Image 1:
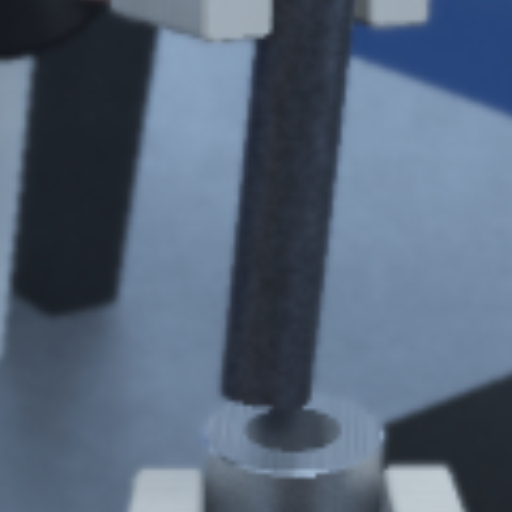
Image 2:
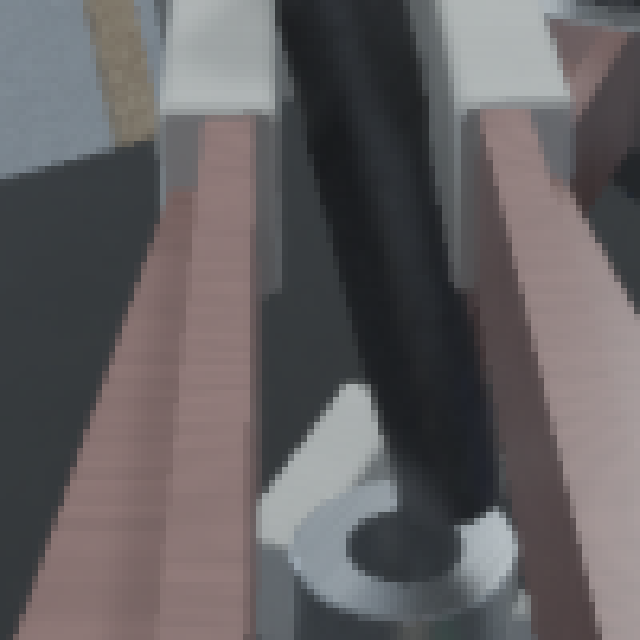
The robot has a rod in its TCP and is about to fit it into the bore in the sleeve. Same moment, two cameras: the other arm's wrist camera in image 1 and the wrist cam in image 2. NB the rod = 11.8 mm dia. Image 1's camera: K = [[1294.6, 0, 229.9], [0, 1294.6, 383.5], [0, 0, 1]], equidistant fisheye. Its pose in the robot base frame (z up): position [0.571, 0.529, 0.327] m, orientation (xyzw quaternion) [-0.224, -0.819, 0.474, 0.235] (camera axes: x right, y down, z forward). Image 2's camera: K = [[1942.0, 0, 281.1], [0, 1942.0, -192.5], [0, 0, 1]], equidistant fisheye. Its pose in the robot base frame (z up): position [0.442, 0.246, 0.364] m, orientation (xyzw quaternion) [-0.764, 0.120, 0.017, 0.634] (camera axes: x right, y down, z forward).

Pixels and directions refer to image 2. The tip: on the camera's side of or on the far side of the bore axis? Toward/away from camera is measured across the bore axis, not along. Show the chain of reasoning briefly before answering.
Image 2: tip at (450, 489), bore at (404, 545)
Image 1: tip at (264, 395), bore at (292, 429)
Let g be the gap along the axis, d the offset away from image 2's camera, and s the offset to the right in image 2
s ≈ 4.8 mm
In image 2 it looks 6.1 mm out along the axis: 0.77 g + 0.64 d - 0.01 s = 6.1
In image 1 it looks 4.3 mm out along the axis: 0.89 g - 0.41 d - 0.19 s = 4.3
Solving: g = 6.6 mm, d = 1.6 mm
Answer: Far side

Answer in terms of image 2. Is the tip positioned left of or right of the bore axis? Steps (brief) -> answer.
Tip at (450, 489), bore at (404, 545)
Gap along the axis ≈ 6.6 mm
Pushed straight in, it lands at (449, 536)
Its miss has a component of 44.6 px right
Scale that way ≈ 9.36 px/mm
Offset = 44.6 / 9.36 = 4.8 mm
Answer: Right

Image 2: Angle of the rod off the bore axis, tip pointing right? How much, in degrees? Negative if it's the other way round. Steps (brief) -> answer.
Tip at (450, 489)
50 mm back along its center line: (363, 105)
If it were straight, that would be at (460, 66)
The difference has a component of 95.7 px left
At about 10.82 px/mm, that's 95.7 / 10.82 = 8.8 mm
Its tail end leans asin(8.8 / 50) = 10° that way, so its tip points right
Answer: 10

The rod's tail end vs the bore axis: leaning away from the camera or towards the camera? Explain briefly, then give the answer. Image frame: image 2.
If it were straight, the rod would be seen about 52° from end-on
It's seen about 46° from end-on
Its tail end leans 52 - 46 = 6° towards the camera, so its tip points away from the camera
Answer: Towards
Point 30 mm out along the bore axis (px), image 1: (292, 212)
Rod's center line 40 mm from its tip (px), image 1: (298, 81)
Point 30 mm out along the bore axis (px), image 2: (407, 314)
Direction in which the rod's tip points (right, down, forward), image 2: [0.21, 0.89, 0.40]
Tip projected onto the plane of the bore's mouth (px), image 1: (264, 441)
